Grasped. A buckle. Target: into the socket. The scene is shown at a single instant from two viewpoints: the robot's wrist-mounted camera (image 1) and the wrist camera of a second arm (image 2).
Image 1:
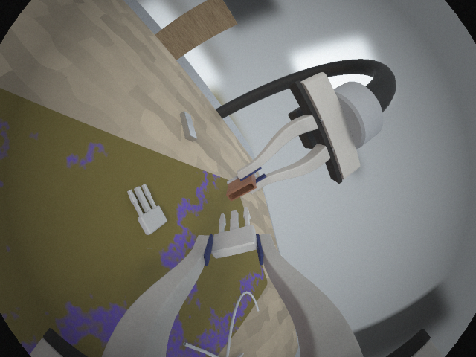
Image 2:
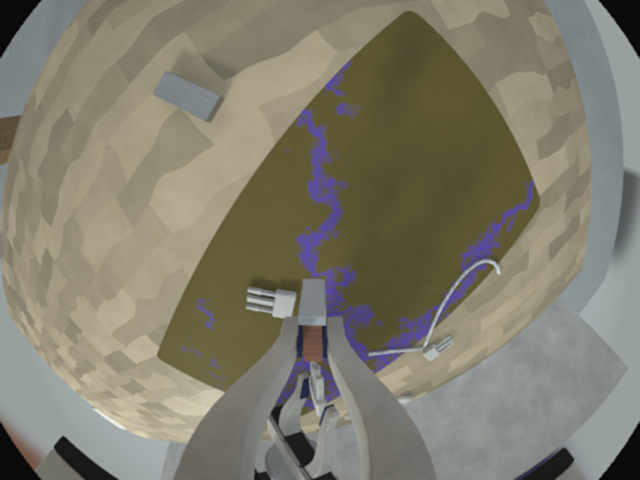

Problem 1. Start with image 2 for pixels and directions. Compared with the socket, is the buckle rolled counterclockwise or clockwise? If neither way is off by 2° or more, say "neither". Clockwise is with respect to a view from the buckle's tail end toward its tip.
Clockwise
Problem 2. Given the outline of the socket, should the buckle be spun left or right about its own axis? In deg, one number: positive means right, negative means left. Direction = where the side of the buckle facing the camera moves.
-13.2
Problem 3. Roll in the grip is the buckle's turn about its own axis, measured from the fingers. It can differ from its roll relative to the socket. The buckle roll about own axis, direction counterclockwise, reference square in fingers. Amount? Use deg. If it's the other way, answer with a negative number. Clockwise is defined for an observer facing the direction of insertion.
18.1
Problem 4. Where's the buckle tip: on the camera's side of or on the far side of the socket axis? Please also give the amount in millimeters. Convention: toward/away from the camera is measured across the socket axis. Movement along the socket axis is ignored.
Far side, 6 mm
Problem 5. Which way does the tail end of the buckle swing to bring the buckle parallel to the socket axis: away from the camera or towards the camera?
Away
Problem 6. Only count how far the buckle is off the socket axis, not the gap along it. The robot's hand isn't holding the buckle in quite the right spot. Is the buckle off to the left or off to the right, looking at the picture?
It's off to the right.
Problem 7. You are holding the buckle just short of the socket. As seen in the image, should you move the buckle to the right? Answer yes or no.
No
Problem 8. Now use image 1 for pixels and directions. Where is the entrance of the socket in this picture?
[241, 191]
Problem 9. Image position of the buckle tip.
[234, 212]
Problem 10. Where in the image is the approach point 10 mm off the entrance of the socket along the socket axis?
[240, 197]
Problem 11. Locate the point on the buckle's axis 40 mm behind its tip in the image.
[234, 248]
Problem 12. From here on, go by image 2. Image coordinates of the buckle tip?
[316, 366]
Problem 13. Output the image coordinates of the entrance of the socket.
[314, 341]
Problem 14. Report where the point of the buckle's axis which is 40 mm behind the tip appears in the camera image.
[317, 399]
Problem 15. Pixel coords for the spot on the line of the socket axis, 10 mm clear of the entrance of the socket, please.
[314, 353]
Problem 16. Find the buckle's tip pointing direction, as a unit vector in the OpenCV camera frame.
[-0.02, -0.96, -0.29]
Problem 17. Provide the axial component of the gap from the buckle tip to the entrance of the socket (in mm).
29 mm
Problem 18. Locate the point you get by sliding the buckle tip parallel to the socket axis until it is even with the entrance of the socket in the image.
[315, 334]
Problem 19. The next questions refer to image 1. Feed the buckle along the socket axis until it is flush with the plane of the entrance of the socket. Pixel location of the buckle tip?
[236, 194]
